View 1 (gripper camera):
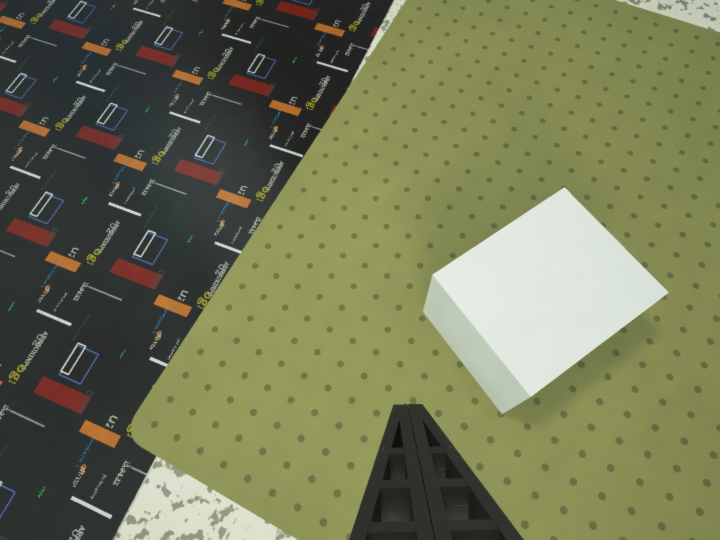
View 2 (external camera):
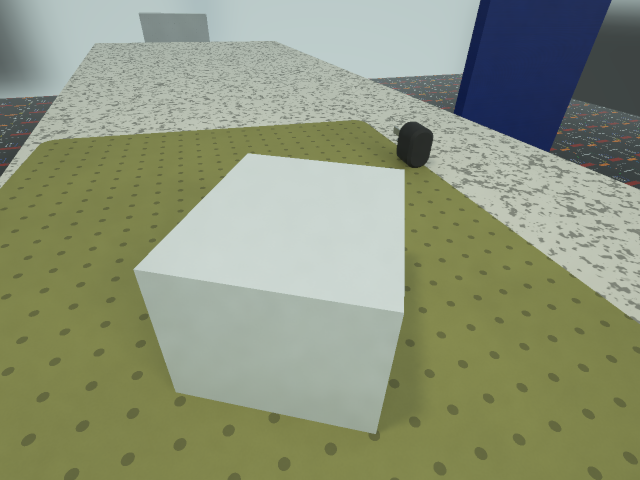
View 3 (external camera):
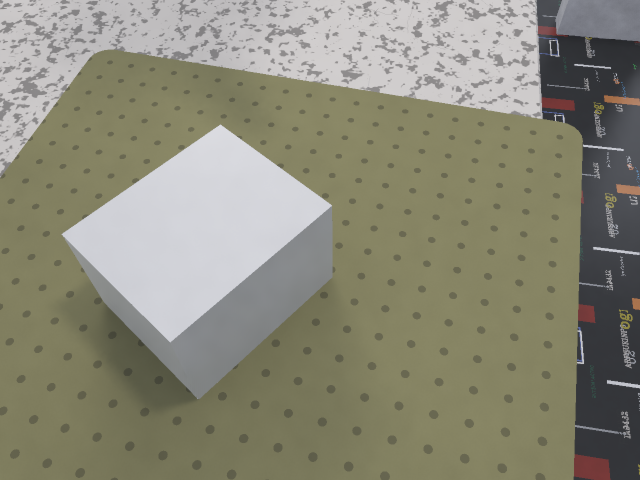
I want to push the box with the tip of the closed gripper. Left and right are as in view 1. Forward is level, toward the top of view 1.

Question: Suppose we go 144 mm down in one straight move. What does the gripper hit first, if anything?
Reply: Nothing
